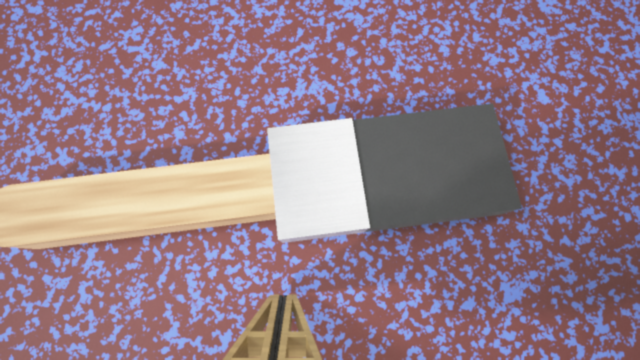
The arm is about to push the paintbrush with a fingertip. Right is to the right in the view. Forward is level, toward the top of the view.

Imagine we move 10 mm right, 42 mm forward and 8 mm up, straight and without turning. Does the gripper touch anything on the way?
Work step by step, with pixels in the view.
Path of the gripper's tip: (283, 300) to (317, 154)
Height above the table: 5 mm to 12 mm
After 16 mm, a finger hits the paintbrush at (282, 240).
Answer: Yes
